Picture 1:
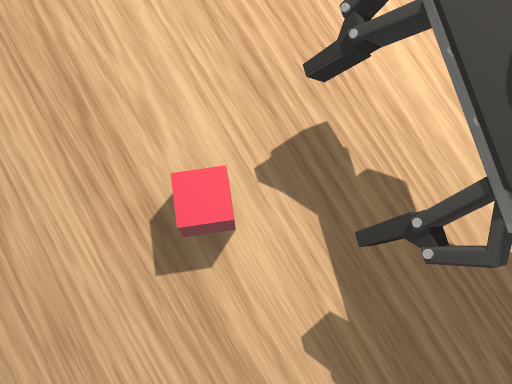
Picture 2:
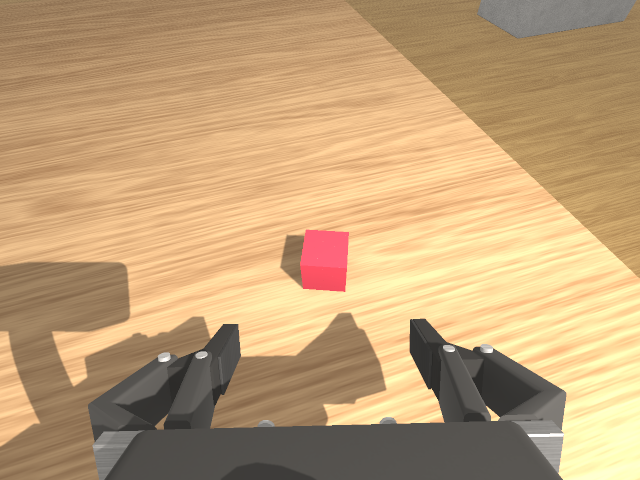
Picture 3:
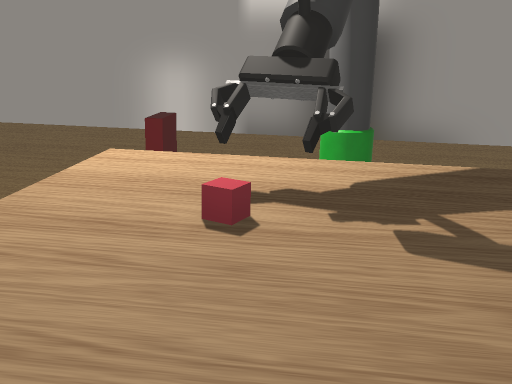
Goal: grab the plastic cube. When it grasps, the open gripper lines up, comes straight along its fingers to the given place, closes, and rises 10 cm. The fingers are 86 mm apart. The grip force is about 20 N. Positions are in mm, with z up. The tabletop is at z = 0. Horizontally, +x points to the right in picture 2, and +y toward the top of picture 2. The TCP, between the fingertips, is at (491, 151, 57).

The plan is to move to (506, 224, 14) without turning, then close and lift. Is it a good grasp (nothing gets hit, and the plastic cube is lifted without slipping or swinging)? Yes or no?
Yes

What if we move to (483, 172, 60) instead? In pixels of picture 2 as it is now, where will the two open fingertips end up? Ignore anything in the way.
(229, 300) and (389, 295)

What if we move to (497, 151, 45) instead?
(255, 348) and (416, 344)

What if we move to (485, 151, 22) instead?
(241, 362) and (387, 359)

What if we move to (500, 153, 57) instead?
(256, 336) and (425, 331)

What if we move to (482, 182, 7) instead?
(248, 324) and (374, 321)

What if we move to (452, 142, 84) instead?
(131, 338) and (332, 333)

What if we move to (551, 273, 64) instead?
(345, 170) and (466, 166)

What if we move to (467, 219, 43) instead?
(223, 249) and (352, 246)
